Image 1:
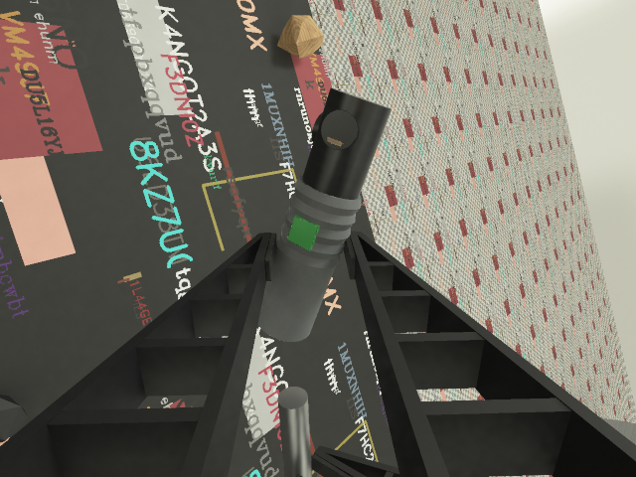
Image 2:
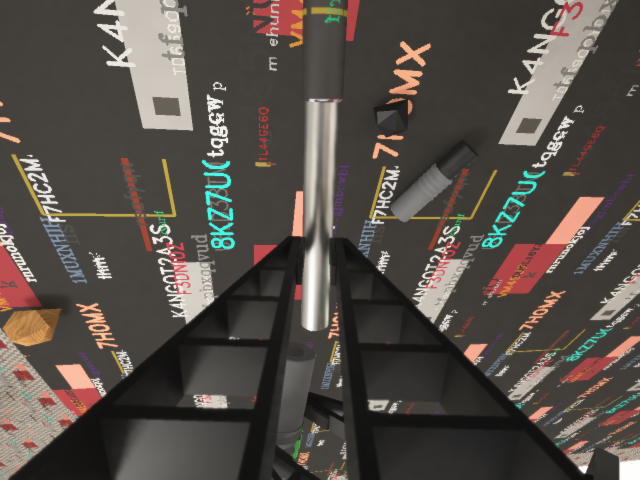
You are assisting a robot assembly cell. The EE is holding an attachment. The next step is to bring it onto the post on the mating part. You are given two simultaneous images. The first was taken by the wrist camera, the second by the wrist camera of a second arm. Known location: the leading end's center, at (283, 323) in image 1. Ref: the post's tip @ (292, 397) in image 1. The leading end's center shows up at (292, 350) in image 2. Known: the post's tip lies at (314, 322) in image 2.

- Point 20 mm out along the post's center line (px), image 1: (288, 332)
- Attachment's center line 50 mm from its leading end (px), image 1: (345, 143)
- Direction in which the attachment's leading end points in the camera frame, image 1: [-0.31, 0.88, 0.36]
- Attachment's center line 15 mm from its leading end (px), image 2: (283, 395)
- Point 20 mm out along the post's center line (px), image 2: (312, 377)
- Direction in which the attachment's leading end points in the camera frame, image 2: [0.20, -0.98, -0.09]
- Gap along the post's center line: 16.1 mm
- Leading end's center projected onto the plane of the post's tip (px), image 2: (292, 307)
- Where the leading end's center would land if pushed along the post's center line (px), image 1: (287, 371)

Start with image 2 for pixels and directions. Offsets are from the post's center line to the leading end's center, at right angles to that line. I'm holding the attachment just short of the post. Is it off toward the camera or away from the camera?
It's off away from the camera.

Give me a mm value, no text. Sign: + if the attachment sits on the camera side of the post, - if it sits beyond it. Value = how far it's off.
-7.5

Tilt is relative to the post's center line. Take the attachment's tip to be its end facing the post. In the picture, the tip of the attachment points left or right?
right

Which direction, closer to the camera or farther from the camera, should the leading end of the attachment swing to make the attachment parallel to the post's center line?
Closer

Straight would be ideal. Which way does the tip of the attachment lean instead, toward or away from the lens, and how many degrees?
Away from the lens, 17°

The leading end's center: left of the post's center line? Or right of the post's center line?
Left

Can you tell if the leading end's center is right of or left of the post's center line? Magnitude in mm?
Left, 6.5 mm

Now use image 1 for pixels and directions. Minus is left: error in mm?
-1.1 mm

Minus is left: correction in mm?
1.1 mm

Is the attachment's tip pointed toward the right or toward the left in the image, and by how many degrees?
Toward the left, 19°

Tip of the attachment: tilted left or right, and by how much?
Left by 19°
